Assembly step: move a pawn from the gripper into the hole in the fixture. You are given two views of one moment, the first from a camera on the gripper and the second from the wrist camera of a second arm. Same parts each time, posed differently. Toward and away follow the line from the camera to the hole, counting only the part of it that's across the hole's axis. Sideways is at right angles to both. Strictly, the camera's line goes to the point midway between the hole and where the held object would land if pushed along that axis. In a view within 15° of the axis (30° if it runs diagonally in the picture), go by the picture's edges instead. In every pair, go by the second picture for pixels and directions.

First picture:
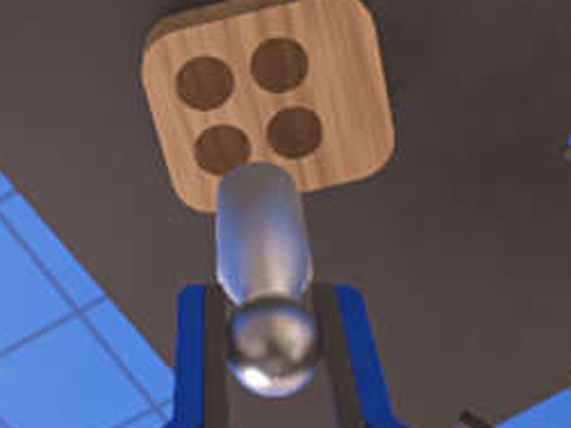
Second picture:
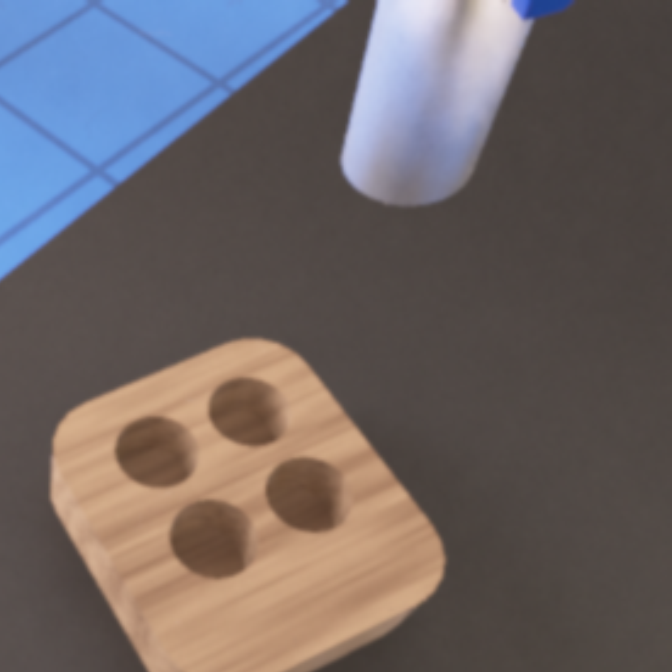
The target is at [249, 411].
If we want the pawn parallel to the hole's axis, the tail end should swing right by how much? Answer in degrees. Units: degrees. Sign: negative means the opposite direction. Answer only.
7
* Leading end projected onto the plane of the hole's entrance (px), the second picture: [275, 439]

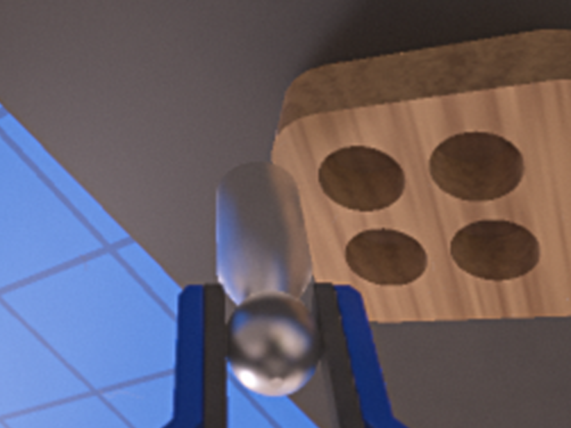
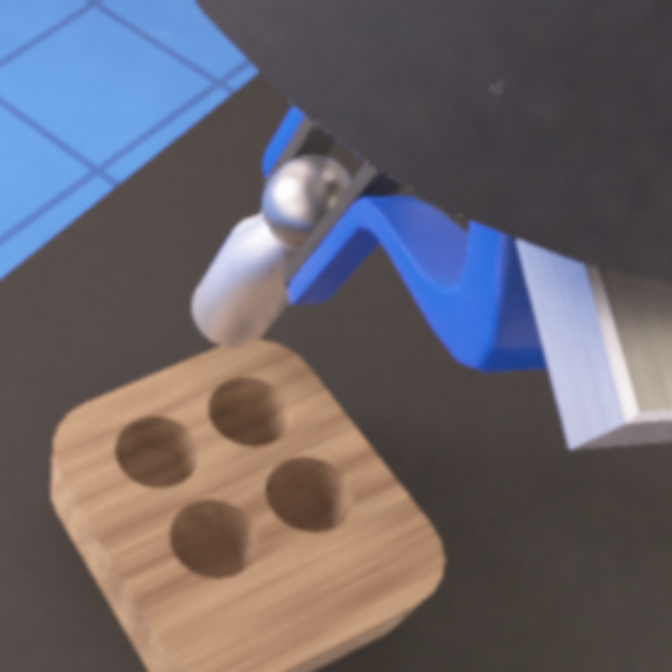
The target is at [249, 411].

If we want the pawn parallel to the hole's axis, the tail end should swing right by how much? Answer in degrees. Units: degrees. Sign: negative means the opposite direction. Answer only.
-12
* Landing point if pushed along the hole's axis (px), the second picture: [222, 335]

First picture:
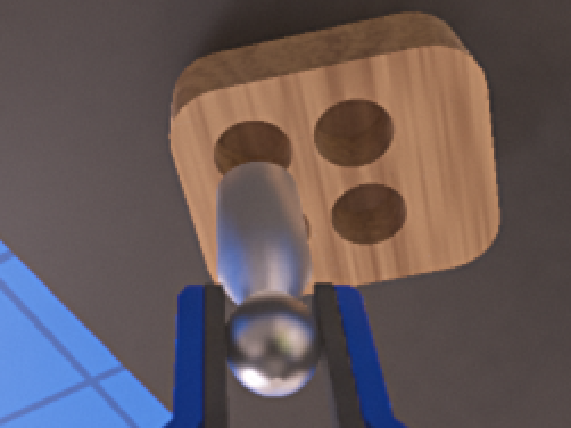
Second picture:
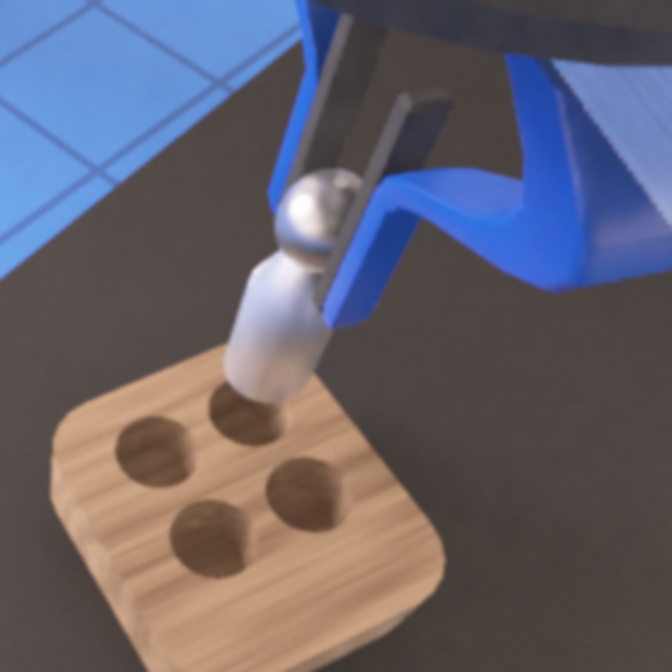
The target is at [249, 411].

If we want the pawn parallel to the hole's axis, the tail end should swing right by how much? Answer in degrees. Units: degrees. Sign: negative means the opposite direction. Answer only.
0
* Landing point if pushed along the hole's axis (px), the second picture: [249, 411]

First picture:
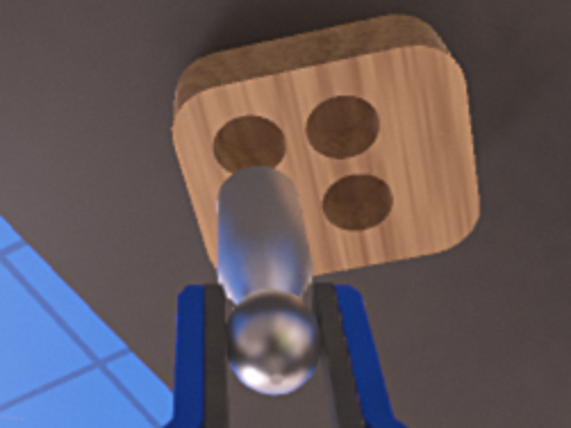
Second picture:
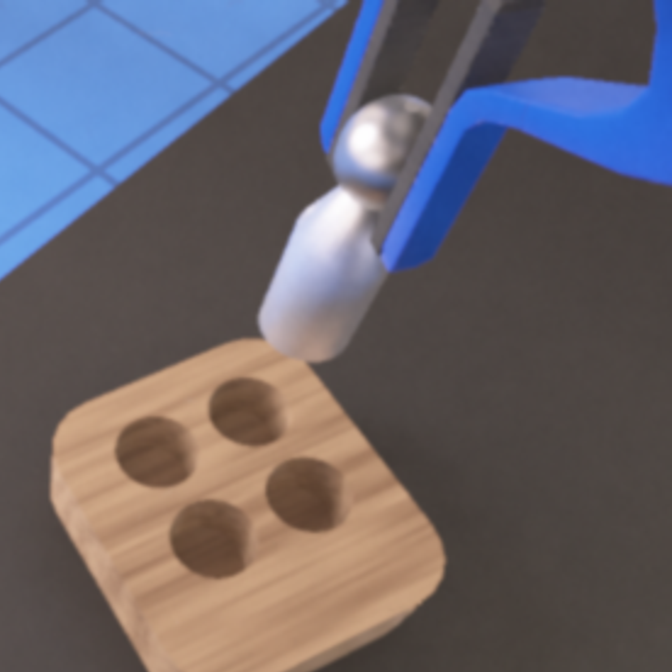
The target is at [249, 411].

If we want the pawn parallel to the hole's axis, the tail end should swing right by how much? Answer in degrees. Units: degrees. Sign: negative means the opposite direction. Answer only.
-2
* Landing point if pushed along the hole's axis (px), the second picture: [268, 408]

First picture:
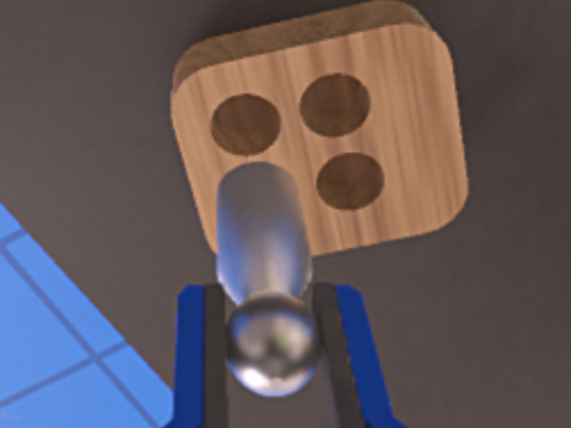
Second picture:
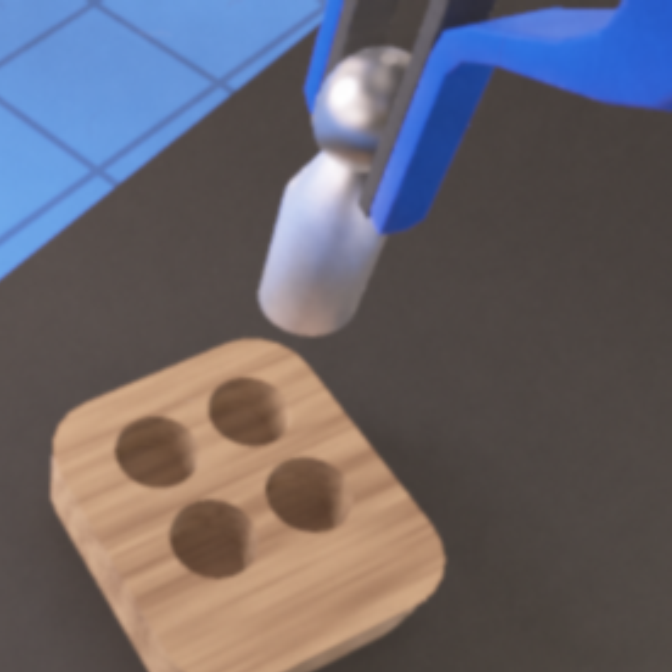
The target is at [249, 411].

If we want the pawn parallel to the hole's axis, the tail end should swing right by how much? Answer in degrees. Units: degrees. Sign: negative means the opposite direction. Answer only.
3
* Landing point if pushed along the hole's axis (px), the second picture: [261, 409]
